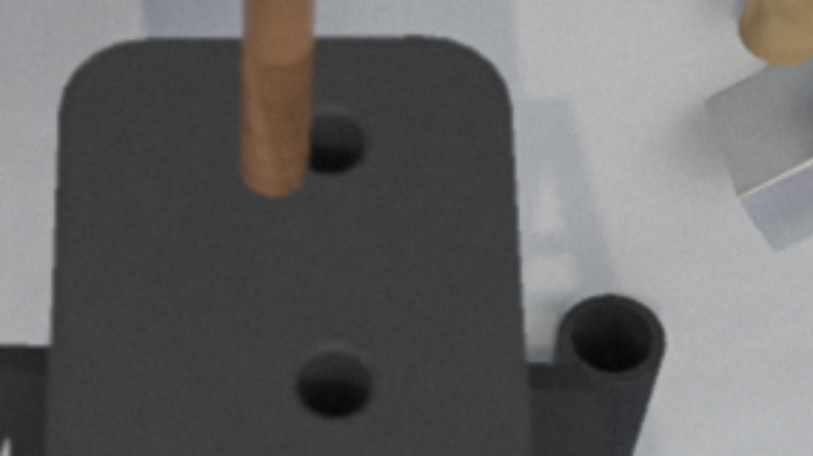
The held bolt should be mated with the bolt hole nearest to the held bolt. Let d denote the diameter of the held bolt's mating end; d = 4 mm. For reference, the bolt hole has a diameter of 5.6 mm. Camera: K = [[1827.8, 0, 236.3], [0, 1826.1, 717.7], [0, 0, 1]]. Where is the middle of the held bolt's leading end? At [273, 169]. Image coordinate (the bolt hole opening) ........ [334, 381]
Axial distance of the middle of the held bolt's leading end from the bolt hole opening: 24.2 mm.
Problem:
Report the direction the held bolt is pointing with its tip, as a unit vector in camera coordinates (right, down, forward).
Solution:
[0.00, 0.31, 0.95]

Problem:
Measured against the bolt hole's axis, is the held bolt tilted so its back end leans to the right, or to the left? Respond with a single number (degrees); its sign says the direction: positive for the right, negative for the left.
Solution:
1

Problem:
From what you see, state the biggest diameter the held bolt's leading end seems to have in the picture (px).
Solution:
66 px

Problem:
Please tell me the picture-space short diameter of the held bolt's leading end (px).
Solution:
56 px

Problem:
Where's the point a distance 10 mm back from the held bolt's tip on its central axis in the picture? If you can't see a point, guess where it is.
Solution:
[277, 61]

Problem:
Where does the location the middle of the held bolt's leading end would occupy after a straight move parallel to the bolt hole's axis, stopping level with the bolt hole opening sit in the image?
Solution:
[272, 366]

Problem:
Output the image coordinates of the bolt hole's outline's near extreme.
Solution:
[333, 415]

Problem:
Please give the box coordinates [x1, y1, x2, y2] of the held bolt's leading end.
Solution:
[241, 141, 306, 197]

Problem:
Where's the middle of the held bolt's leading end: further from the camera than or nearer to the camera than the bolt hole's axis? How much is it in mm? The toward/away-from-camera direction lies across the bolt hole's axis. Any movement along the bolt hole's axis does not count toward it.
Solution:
further, 1 mm

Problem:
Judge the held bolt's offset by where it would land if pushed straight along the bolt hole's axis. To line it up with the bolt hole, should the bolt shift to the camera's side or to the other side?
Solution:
the camera's side
